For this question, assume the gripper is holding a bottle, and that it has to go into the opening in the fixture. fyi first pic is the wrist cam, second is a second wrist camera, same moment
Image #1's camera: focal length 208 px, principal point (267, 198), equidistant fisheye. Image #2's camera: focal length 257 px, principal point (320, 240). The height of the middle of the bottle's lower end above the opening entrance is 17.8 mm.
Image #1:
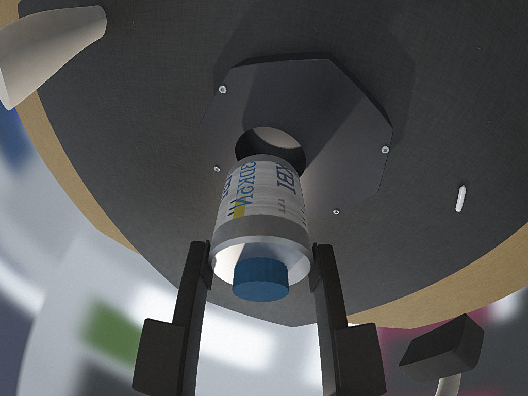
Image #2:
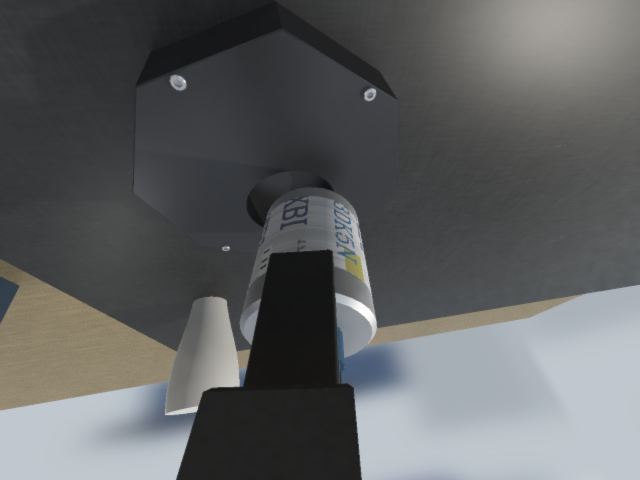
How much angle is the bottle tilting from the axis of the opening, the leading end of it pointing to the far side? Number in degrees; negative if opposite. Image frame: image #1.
13
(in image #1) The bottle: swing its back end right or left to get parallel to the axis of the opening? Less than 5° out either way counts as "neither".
Left
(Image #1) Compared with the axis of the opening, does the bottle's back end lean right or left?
Right
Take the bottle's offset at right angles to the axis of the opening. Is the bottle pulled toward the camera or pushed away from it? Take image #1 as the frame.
pushed
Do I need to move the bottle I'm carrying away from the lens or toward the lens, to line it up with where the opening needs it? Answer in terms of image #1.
I need to move it toward the lens.
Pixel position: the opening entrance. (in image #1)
(269, 159)
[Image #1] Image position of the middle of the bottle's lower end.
(262, 184)
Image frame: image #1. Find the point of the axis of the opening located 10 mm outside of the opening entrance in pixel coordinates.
(265, 167)
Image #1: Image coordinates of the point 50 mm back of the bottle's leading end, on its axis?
(261, 241)
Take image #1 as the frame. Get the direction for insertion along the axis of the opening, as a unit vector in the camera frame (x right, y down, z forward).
[0.27, -0.74, 0.62]
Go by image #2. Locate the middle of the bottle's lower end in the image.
(312, 225)
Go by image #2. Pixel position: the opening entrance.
(292, 205)
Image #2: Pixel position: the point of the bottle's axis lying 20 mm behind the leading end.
(311, 249)
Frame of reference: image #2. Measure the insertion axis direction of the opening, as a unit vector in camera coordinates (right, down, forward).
[-0.17, -0.82, 0.55]
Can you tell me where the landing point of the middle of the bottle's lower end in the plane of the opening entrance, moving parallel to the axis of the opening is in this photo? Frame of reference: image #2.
(307, 202)
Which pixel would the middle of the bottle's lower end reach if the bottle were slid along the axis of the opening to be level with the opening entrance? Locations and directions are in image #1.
(269, 168)
